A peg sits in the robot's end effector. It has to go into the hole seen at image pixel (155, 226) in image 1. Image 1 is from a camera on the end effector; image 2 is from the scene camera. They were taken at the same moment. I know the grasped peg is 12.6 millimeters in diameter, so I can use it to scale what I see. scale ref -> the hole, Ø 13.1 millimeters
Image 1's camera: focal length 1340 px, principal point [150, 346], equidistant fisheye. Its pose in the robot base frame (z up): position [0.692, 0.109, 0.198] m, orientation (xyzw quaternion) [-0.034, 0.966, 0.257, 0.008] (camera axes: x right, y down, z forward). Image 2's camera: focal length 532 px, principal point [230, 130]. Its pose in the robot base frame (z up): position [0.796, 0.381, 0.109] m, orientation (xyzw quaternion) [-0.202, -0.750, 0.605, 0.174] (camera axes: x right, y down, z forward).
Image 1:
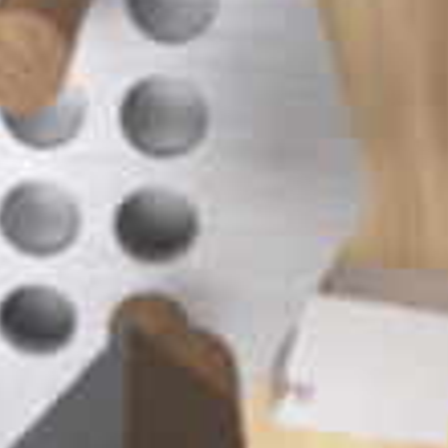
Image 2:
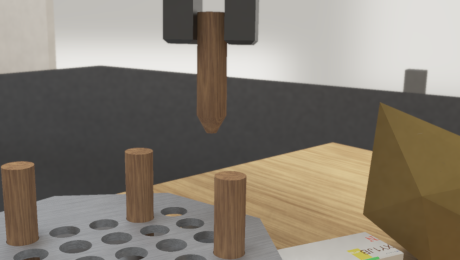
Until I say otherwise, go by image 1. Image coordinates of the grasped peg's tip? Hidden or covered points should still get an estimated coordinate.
[181, 344]

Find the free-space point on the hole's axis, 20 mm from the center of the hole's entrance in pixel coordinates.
[151, 287]

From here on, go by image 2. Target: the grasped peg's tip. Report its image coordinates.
[211, 132]

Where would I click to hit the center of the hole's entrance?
[208, 236]

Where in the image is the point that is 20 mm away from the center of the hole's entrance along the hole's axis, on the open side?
[208, 192]

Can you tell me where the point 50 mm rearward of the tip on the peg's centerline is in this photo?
[212, 13]

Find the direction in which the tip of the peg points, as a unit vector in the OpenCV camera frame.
[-0.01, 0.99, 0.15]

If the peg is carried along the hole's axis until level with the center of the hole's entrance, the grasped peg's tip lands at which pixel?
[210, 230]

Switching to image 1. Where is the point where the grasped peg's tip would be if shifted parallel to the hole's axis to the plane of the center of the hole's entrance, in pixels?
[185, 194]

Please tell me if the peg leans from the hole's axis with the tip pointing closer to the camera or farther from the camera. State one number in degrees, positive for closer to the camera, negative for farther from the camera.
-3

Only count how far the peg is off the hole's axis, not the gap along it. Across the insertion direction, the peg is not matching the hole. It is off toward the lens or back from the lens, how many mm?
Toward the lens, 5.5 mm.

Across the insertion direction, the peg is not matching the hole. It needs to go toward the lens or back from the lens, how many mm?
Back from the lens, 5.5 mm.

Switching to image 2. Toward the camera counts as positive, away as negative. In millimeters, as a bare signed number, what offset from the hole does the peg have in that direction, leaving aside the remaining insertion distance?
-6.8

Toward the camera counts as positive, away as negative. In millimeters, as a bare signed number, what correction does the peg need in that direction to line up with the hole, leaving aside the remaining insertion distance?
6.8
